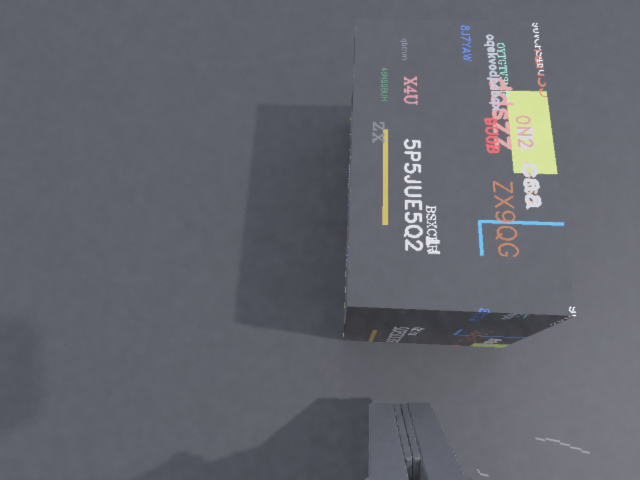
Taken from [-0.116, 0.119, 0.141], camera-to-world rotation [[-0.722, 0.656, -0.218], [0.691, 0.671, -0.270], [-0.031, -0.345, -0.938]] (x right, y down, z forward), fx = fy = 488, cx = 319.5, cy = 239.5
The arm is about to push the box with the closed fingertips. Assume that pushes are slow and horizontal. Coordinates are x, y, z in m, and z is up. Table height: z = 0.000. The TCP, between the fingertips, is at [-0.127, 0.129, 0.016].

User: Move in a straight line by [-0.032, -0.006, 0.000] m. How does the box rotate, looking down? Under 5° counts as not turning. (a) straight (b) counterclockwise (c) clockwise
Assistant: b
